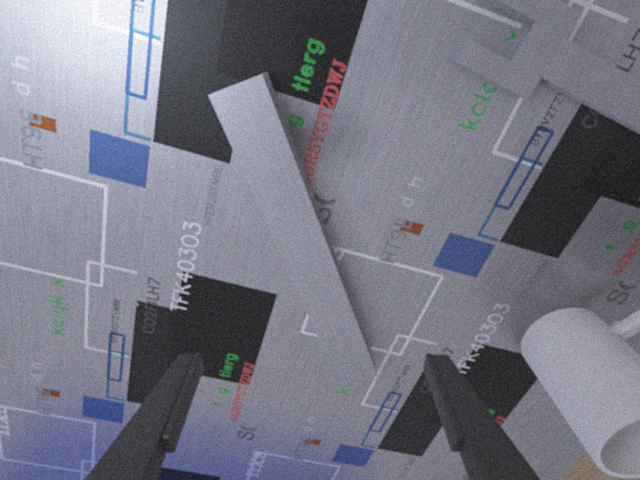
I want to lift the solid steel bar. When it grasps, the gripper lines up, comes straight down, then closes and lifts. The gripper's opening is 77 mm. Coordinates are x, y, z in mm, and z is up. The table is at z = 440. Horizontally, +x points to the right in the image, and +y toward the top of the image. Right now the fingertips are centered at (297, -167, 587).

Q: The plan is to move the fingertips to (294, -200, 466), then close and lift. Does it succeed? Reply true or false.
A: false
